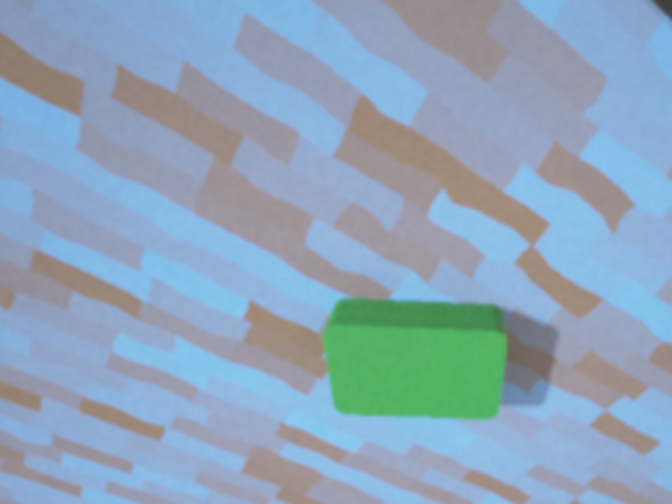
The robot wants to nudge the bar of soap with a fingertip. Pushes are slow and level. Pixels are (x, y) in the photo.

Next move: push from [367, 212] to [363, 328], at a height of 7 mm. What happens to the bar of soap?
It slides, and turns counterclockwise by about 15° (seen from above).
